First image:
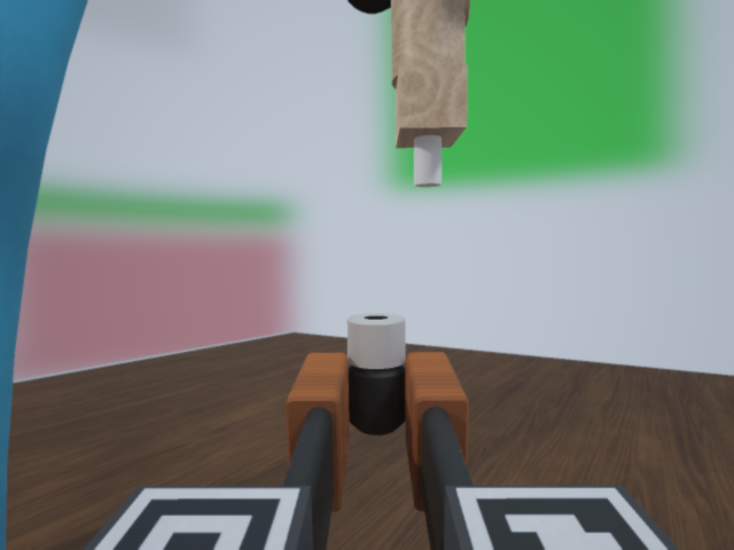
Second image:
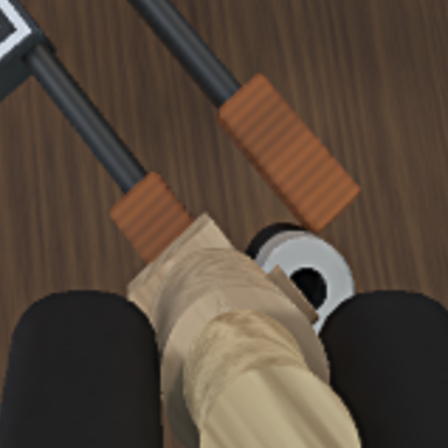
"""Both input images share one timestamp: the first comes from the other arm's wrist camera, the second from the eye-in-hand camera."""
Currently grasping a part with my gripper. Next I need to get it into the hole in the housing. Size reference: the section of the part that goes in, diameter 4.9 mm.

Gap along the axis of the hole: 26.3 mm
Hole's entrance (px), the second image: [307, 289]
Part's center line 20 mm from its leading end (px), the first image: [427, 72]
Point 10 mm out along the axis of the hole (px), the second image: [319, 301]
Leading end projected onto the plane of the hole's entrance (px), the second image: [192, 264]
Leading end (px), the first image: [427, 185]
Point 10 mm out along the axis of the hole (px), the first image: [375, 271]

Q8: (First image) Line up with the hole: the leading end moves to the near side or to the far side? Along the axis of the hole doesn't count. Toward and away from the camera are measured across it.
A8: Far side
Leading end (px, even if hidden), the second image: [205, 293]

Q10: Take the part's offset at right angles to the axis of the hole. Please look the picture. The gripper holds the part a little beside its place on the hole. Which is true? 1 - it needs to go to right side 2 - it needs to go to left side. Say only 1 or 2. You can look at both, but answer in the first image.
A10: 2

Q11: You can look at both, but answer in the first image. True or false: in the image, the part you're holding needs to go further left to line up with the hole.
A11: True
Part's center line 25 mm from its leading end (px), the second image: [223, 333]
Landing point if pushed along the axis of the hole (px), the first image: [428, 328]
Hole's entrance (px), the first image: [376, 317]
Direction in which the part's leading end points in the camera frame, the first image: [0.01, 1.00, 0.06]
